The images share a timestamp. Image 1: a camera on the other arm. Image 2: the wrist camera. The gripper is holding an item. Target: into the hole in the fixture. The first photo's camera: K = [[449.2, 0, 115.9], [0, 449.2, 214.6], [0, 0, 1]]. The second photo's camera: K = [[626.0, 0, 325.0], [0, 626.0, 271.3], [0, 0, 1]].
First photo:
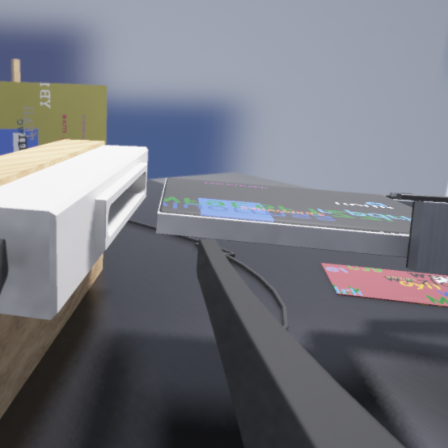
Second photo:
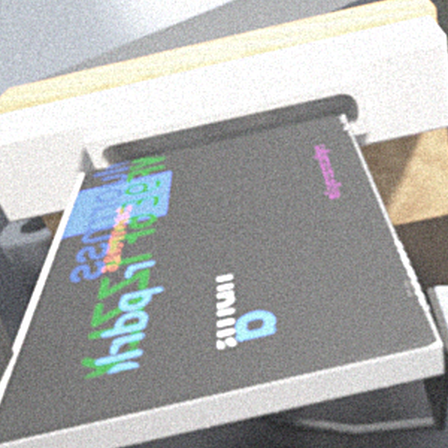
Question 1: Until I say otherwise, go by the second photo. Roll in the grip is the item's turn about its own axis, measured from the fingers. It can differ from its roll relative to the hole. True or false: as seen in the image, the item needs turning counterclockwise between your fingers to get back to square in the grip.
False
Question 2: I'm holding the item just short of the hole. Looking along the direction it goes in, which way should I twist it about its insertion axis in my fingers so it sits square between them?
Clockwise
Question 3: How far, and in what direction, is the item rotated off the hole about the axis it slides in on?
2 degrees clockwise
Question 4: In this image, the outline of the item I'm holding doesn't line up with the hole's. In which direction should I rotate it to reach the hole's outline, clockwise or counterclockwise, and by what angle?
Counterclockwise, 2°.
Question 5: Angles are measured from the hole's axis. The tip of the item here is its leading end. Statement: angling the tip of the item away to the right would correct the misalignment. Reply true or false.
true
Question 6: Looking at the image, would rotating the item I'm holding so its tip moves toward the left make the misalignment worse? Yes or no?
Yes
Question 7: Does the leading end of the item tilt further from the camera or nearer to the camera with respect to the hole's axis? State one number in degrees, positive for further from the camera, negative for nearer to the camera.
0
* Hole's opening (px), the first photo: (130, 198)
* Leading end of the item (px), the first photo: (162, 200)
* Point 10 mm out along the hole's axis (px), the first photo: (152, 199)
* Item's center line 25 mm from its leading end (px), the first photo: (219, 205)
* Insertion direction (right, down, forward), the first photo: [-0.98, -0.08, 0.20]
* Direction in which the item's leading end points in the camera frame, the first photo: [-0.99, -0.09, 0.12]
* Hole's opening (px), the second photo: (229, 136)
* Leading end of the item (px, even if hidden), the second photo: (216, 154)
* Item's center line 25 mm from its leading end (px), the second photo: (216, 192)
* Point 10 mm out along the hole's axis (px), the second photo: (227, 148)
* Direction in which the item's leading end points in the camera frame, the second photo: [-0.14, -0.58, 0.80]
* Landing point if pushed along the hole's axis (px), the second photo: (220, 136)
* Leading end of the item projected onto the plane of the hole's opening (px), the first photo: (129, 197)
